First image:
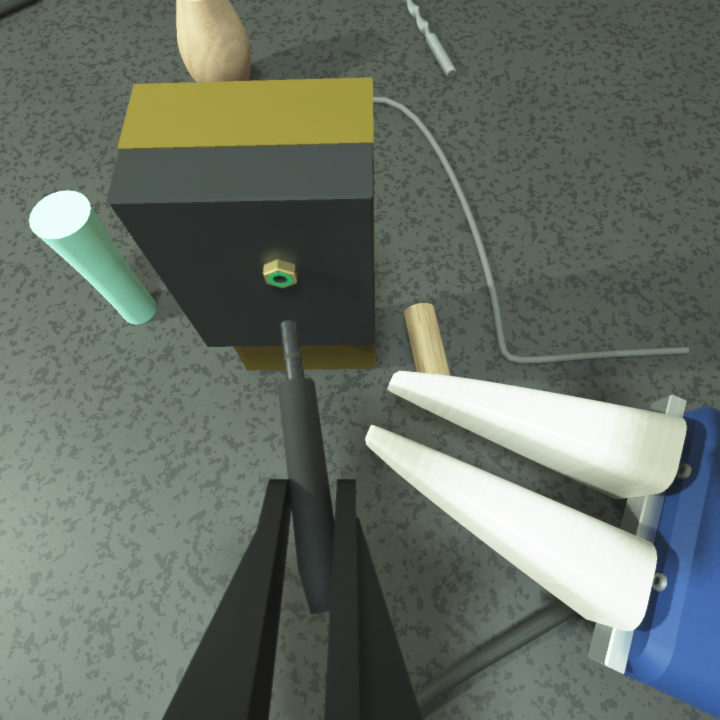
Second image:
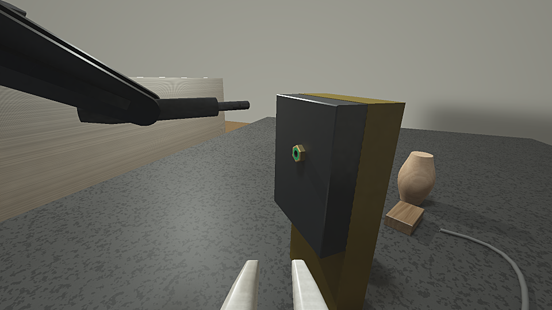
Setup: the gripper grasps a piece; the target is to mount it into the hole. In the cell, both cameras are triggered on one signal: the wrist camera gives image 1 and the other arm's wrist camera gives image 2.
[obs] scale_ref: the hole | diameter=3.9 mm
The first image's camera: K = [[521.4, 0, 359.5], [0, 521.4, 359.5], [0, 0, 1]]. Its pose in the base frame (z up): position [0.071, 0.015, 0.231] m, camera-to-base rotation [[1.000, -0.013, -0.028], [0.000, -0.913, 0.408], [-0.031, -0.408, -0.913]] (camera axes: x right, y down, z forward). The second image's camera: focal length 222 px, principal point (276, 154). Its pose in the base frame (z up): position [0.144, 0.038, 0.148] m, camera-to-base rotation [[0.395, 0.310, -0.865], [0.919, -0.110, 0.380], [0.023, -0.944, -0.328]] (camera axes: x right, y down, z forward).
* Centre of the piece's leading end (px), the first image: (288, 322)
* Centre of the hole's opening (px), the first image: (280, 279)
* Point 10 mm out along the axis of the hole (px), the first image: (277, 311)
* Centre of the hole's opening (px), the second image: (295, 153)
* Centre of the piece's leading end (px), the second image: (248, 104)
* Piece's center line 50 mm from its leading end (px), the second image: (98, 113)
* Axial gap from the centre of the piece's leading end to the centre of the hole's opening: 28.3 mm
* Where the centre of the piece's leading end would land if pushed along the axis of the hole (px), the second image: (307, 103)
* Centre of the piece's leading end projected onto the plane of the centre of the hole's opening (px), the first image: (295, 212)

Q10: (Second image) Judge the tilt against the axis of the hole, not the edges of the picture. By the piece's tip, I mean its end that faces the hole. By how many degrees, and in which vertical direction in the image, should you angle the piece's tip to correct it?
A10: 2.7° down

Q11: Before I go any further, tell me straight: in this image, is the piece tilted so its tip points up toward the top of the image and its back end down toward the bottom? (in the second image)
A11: Yes

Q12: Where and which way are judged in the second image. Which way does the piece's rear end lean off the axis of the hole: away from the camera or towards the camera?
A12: Towards

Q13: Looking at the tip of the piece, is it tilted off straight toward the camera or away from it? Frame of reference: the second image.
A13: Away

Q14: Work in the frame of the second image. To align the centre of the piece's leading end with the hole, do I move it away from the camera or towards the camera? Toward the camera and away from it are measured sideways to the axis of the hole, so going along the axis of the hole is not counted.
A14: Away

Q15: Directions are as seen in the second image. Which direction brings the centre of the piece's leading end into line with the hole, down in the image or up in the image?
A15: Down
